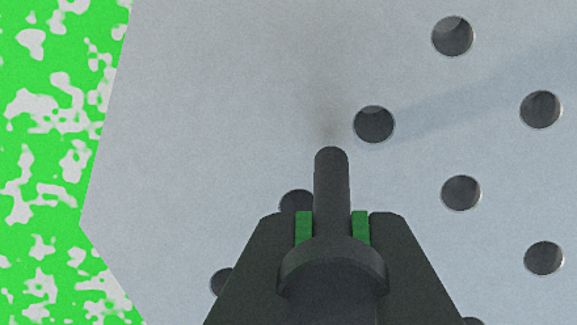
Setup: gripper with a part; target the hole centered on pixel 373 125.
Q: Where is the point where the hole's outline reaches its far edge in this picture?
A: (374, 144)
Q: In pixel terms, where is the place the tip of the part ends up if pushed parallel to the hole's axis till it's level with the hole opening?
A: (331, 150)
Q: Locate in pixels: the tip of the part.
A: (331, 160)
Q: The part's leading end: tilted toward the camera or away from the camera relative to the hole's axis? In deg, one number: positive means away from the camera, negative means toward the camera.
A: -2
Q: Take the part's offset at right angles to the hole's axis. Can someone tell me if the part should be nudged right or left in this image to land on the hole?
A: It should be nudged right.
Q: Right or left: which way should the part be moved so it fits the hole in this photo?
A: right
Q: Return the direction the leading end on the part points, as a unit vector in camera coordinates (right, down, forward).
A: [0.00, -0.41, 0.91]
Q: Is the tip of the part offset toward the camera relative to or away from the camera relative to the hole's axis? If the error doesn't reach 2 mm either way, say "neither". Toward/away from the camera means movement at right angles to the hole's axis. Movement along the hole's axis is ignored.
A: away
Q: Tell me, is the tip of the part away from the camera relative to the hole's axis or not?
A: yes
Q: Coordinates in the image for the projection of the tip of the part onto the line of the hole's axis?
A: (375, 135)
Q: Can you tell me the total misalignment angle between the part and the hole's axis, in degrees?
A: 2 deg
